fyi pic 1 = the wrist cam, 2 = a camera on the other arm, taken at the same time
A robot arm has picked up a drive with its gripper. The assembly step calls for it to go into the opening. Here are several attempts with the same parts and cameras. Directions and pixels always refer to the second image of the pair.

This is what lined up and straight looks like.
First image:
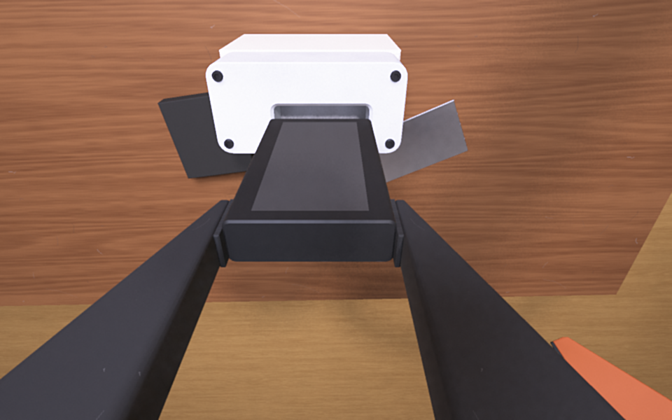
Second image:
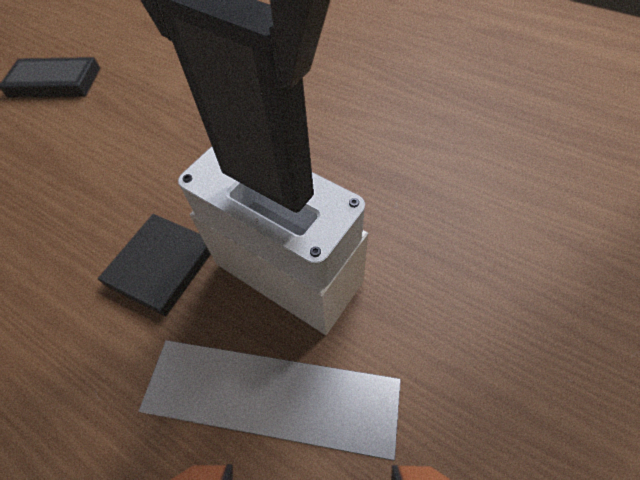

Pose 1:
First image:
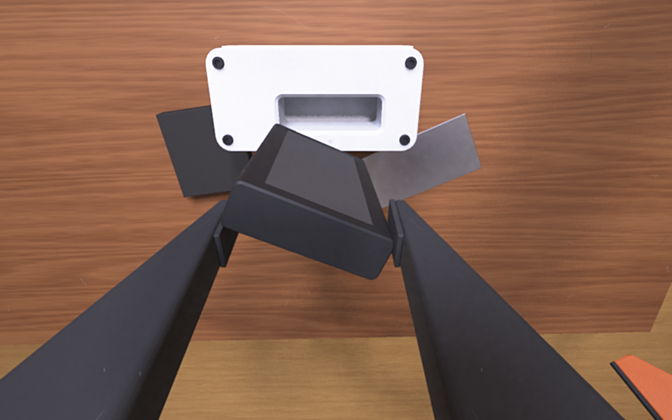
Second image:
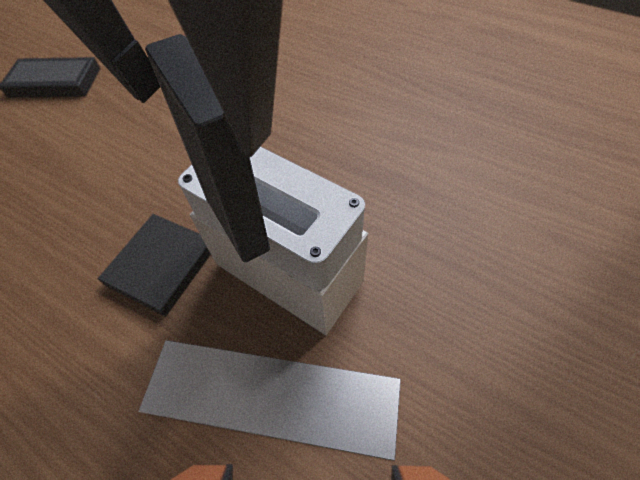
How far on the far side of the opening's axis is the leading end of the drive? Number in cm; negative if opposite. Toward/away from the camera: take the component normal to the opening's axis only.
-0.5
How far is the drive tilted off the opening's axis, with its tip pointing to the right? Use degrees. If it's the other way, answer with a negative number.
-2
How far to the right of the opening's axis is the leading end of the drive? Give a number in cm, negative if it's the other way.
-1.8
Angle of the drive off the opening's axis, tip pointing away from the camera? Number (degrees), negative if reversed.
1
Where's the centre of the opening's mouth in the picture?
(271, 203)

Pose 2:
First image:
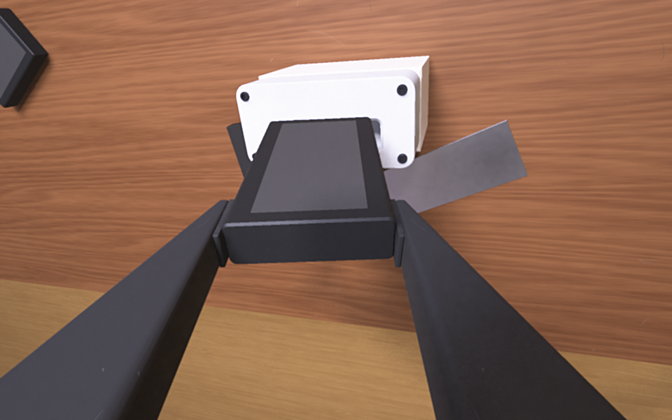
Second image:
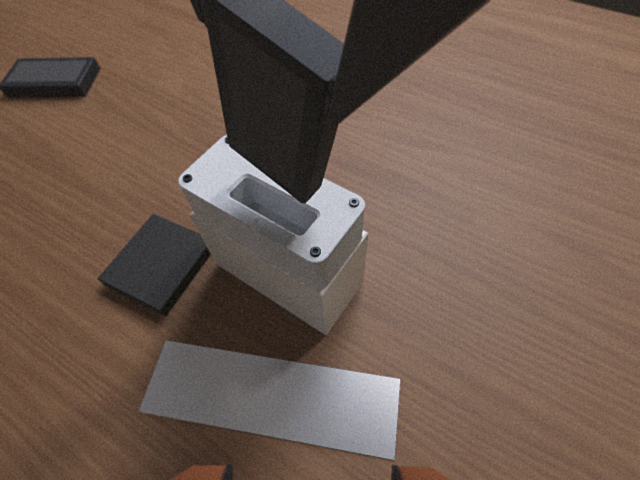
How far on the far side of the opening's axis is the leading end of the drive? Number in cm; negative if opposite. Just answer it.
0.5
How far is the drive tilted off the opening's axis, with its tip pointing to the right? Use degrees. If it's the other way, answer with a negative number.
-6
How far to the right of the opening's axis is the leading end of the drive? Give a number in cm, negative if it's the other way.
0.5
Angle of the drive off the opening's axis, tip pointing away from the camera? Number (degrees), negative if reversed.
16
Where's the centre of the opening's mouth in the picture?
(271, 203)

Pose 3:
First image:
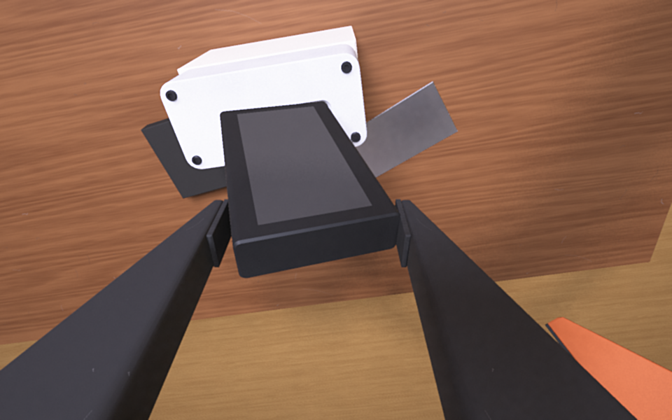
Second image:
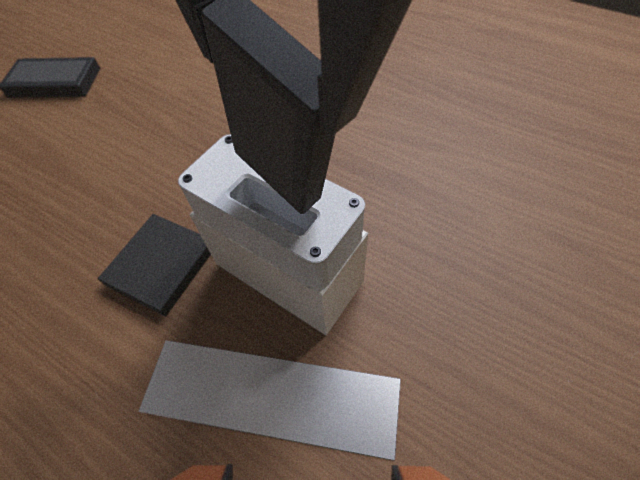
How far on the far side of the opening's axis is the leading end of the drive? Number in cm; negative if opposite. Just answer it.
0.4
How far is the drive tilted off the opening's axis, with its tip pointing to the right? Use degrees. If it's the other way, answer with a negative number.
-4
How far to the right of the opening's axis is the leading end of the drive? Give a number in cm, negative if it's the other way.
0.6
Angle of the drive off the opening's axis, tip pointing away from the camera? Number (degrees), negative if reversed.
17
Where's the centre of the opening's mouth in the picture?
(271, 203)

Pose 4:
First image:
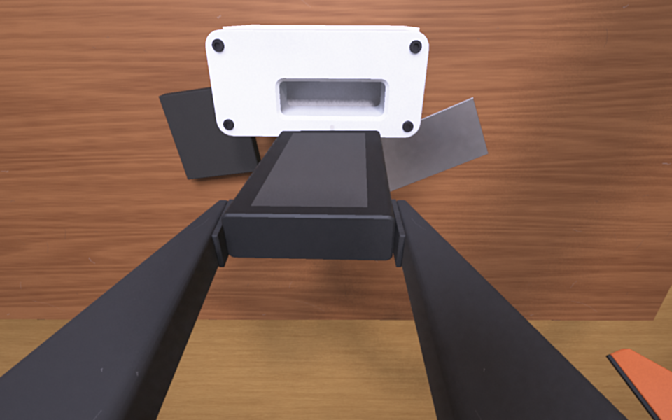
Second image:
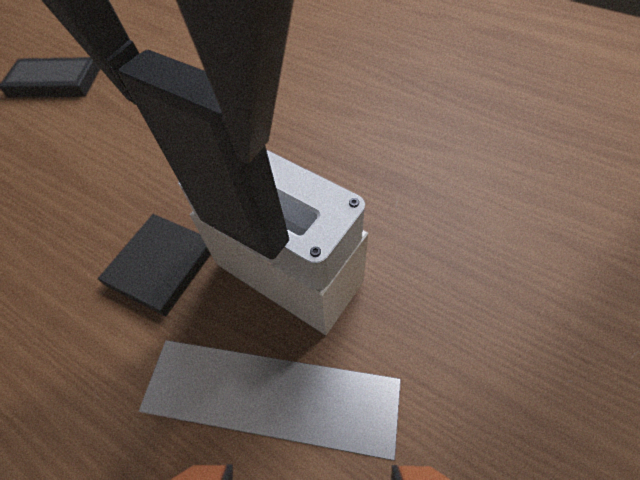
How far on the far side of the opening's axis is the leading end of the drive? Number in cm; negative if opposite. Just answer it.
-1.1
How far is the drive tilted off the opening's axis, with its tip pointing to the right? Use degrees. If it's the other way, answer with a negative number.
1
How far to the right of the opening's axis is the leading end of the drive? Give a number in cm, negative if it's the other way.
-1.6
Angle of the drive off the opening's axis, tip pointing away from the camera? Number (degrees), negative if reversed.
-2
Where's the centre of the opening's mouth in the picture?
(271, 203)
